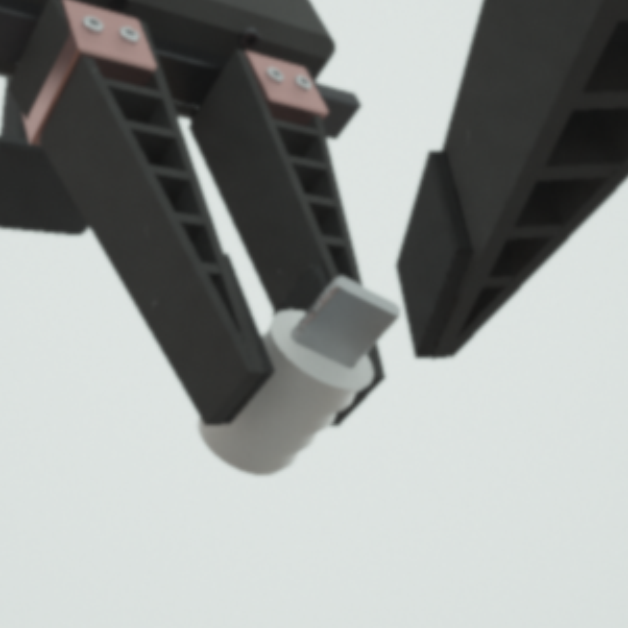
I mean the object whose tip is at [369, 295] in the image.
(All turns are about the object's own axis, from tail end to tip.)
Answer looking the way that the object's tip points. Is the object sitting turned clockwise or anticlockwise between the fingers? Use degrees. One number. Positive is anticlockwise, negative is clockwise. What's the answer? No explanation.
27
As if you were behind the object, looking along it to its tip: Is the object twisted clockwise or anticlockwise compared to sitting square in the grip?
Anticlockwise
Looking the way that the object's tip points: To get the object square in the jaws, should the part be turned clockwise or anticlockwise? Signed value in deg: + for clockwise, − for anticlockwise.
27
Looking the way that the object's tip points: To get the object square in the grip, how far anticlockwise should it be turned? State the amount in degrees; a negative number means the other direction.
-27
